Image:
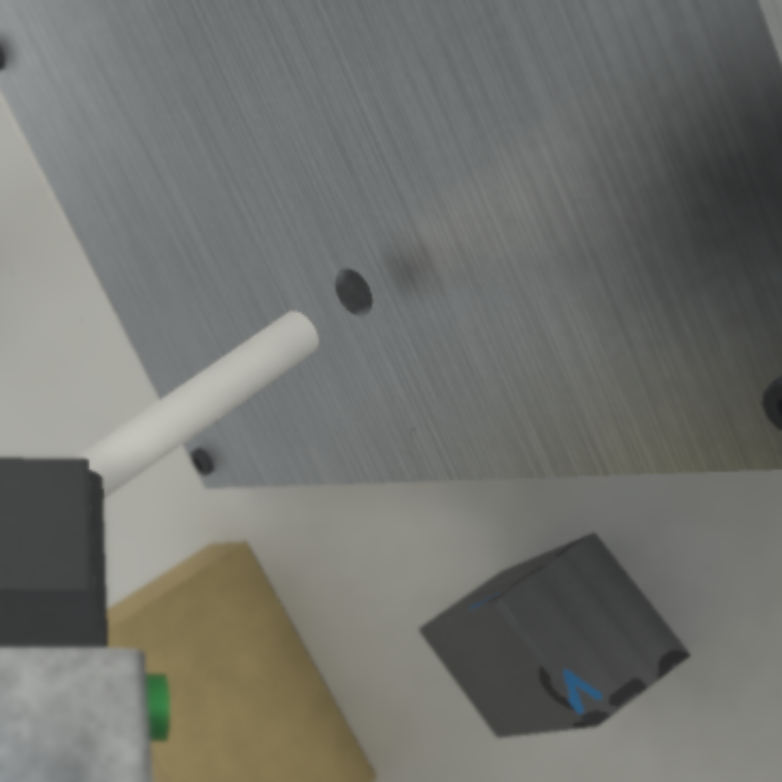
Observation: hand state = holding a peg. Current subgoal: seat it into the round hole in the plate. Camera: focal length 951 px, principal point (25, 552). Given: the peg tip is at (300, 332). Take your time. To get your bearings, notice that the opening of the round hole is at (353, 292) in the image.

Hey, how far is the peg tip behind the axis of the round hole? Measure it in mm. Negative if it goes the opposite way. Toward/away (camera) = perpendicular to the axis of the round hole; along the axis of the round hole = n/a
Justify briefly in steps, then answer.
Tip at (300, 332), round hole at (353, 292)
Gap along the axis ≈ 7.7 mm
Pushed straight in, it lands at (355, 299)
Its miss has a component of 2.0 px away from the viewer
Scale that way ≈ 5.69 px/mm
Offset = 2.0 / 5.69 = 0.4 mm
Final answer: 0.4

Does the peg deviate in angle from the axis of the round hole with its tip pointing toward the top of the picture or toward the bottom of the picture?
Up

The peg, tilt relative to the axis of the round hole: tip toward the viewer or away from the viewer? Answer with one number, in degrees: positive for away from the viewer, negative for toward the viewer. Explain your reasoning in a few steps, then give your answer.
Tip at (300, 332)
20 mm back along its center line: (160, 429)
If it were straight, that would be at (151, 421)
The difference has a component of 2.8 px toward the viewer
At about 3.67 px/mm, that's 2.8 / 3.67 = 0.8 mm
Its rear end leans asin(0.8 / 20) = 2° that way, so its tip points away from the viewer
Final answer: 2

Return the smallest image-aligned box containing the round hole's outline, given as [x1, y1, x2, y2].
[335, 268, 372, 316]

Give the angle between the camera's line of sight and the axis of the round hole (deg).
55 deg

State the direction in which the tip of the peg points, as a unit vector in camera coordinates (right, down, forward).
[0.80, -0.56, 0.23]

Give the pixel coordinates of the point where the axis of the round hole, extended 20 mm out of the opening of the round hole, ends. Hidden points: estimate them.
(207, 378)

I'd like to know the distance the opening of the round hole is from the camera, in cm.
11.4 cm
